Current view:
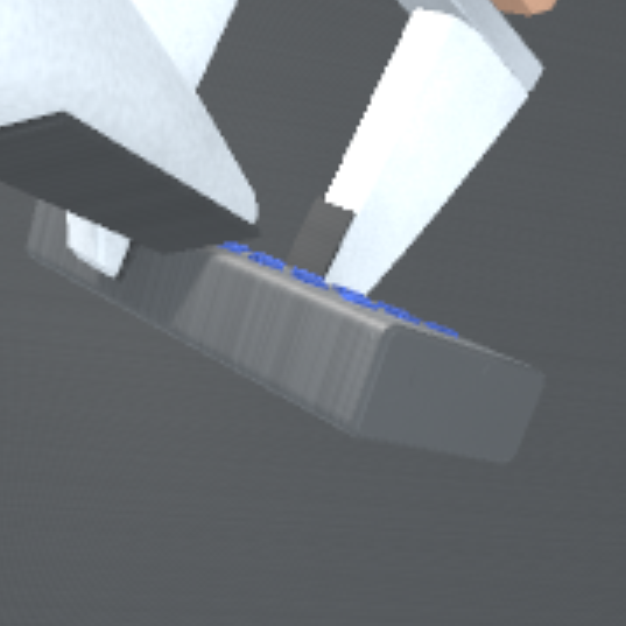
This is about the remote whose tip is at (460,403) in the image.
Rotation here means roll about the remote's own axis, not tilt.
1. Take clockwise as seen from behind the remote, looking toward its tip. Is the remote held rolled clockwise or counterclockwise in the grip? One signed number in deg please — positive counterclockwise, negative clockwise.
-9

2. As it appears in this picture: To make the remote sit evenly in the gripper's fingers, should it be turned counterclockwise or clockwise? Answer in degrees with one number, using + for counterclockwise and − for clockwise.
-9
